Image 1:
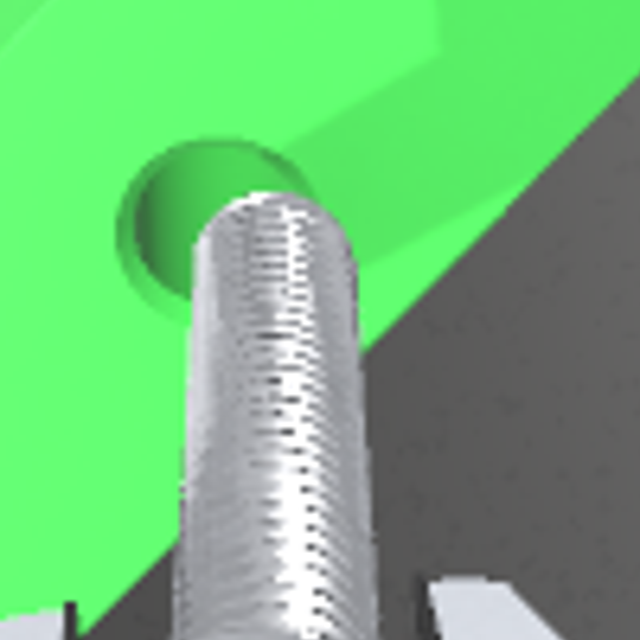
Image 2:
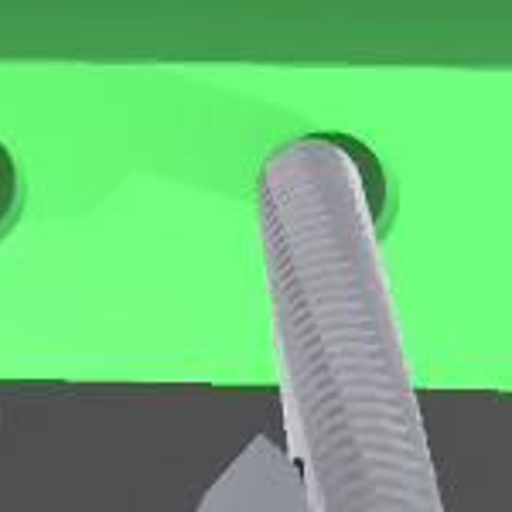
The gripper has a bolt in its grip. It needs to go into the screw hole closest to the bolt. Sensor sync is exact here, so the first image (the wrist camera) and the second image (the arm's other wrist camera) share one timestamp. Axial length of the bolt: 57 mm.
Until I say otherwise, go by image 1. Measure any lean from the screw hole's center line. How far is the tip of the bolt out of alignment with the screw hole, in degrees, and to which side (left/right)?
5 degrees, right
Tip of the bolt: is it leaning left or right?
Right.
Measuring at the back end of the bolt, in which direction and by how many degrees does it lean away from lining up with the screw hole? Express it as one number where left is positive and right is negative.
+5°
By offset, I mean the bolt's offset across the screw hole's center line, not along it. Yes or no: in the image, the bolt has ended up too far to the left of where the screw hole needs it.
No
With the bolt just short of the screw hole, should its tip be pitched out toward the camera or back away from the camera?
Back away from the camera
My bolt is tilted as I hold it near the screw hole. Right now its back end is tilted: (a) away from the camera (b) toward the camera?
a
